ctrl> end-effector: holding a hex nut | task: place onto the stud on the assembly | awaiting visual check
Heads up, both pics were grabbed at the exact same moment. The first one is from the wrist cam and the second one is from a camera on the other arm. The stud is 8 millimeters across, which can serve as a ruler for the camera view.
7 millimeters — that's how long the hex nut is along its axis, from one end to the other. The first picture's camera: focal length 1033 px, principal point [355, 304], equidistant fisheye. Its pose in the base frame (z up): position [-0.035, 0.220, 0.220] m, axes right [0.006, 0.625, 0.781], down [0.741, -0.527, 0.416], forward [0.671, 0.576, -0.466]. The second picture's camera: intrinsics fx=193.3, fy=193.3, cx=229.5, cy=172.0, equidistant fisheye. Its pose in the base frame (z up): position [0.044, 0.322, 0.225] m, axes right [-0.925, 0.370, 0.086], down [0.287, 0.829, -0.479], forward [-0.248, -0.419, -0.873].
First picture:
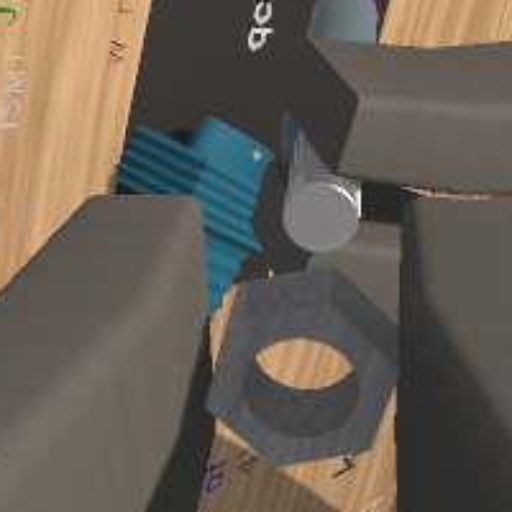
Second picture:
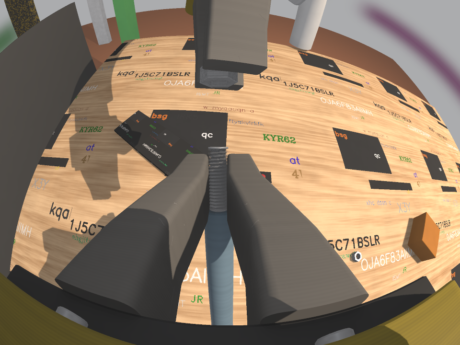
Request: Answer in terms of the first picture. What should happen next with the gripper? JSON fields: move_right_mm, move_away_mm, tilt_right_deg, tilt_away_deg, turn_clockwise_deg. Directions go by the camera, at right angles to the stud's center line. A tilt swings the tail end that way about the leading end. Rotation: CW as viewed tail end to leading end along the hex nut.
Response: {"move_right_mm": 0.0, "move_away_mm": 0.1, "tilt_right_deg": 0, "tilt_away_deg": 0, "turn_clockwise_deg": 0}
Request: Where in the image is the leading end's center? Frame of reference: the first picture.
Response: [306, 343]
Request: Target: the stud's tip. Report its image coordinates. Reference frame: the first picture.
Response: [320, 219]
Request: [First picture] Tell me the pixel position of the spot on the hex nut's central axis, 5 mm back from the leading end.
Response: [302, 377]
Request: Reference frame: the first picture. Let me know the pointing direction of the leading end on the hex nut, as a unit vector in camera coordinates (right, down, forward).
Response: [0.01, -0.46, 0.89]
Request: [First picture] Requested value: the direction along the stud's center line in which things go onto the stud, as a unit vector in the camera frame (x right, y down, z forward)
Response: [0.01, -0.46, 0.89]
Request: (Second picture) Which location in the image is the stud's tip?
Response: [218, 146]
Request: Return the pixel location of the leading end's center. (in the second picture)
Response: [218, 82]
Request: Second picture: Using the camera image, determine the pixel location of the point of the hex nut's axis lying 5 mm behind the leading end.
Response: [218, 71]
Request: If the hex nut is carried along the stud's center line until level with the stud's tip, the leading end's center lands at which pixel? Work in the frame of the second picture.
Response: [218, 146]
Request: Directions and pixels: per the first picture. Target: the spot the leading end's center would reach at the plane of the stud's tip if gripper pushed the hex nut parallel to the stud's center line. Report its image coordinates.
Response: [320, 218]
